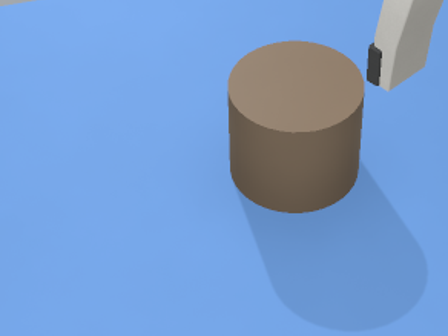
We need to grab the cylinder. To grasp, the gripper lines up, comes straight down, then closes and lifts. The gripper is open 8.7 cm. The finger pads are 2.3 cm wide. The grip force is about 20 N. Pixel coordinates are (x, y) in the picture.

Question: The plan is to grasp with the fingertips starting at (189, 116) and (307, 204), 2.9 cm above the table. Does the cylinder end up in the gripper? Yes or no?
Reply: No
